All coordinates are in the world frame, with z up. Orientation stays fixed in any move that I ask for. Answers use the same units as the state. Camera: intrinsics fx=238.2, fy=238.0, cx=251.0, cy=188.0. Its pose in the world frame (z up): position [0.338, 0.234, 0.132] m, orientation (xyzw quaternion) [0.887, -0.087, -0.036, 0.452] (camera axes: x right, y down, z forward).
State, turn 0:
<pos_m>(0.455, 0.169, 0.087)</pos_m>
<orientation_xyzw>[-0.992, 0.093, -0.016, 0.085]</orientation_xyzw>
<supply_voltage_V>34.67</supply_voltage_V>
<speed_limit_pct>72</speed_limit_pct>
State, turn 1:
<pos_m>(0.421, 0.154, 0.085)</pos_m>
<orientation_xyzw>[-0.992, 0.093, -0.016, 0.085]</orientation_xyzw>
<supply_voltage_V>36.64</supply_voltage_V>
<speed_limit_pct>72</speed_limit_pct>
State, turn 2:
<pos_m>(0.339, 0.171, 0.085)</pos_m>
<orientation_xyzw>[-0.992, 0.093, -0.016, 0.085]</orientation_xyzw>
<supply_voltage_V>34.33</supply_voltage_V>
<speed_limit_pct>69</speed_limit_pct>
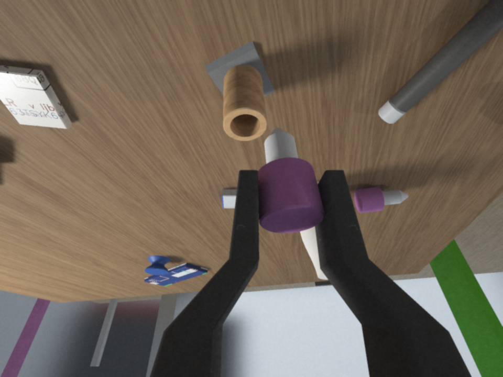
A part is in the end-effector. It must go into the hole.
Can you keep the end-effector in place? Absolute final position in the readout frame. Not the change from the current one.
(0.339, 0.171, 0.085)

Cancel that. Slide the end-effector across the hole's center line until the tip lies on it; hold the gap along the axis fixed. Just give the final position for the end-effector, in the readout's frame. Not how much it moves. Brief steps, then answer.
Now at (0.339, 0.171, 0.085)
Move by (-0.013, -0.007, 0.000)
x: 0.339 - 0.013 = 0.326
y: 0.171 - 0.007 = 0.164
z: 0.085 + 0.000 = 0.085
=> (0.326, 0.164, 0.085)

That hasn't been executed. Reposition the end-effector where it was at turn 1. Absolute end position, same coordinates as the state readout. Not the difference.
(0.421, 0.154, 0.085)
